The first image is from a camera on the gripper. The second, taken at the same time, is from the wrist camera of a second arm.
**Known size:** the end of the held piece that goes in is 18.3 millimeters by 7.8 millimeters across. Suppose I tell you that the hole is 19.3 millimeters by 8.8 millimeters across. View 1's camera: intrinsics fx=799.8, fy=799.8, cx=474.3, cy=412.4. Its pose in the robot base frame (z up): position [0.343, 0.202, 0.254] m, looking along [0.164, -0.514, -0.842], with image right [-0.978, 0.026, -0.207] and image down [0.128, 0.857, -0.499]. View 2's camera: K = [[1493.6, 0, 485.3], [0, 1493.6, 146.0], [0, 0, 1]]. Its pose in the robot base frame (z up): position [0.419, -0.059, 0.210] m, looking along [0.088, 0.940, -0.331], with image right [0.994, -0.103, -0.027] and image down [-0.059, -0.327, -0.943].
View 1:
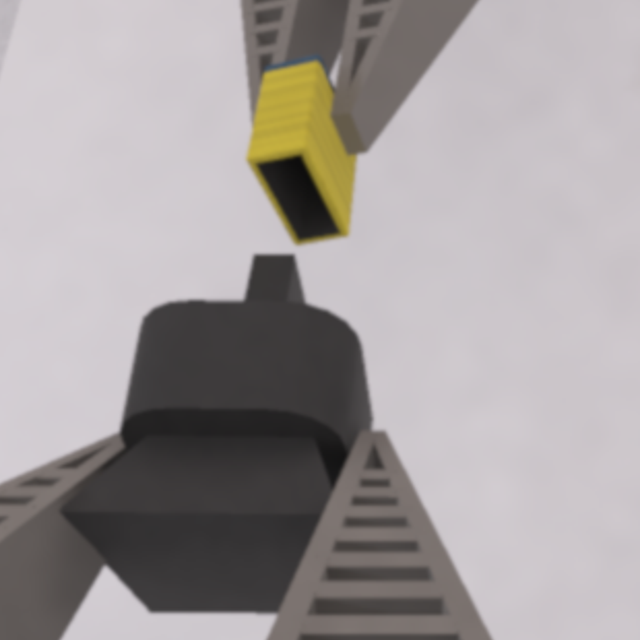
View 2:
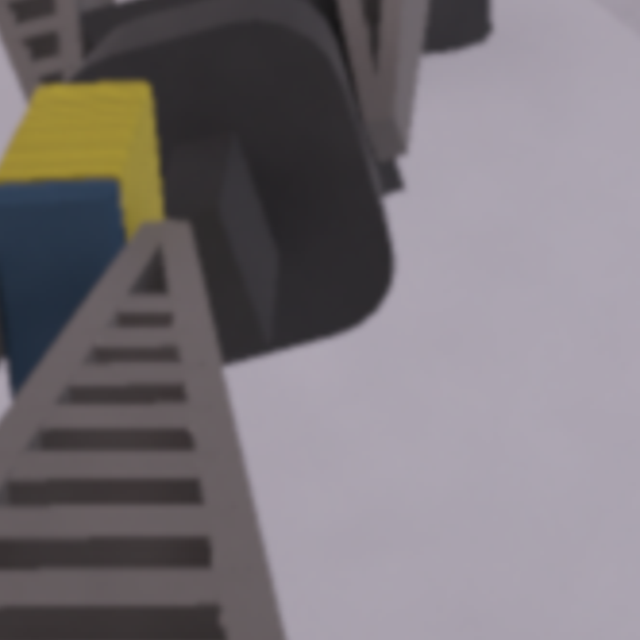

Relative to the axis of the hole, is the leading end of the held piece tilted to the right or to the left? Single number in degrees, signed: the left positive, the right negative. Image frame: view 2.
1
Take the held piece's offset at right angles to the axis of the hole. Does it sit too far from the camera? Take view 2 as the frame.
Yes.
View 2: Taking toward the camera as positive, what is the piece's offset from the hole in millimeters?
-12 mm
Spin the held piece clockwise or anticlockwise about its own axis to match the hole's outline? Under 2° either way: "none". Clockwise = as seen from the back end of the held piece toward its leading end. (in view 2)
anticlockwise
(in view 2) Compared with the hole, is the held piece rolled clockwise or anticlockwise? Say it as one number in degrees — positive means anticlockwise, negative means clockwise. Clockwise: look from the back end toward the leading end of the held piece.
-14
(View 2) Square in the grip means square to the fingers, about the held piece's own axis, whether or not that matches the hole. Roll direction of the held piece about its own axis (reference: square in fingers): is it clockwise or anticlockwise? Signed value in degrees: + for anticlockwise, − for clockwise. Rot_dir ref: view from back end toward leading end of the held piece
-1
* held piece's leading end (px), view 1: (283, 285)
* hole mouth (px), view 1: (300, 200)
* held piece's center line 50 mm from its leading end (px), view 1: (243, 512)
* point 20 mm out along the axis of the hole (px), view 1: (287, 280)
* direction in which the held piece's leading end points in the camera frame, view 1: [0.00, -0.84, 0.55]
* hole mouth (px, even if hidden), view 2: (103, 182)
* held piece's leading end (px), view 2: (211, 288)
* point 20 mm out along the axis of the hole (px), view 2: (126, 115)
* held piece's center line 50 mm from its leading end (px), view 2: (240, 128)
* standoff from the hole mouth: 5 mm
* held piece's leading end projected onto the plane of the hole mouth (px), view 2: (208, 309)
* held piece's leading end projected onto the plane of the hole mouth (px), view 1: (286, 267)
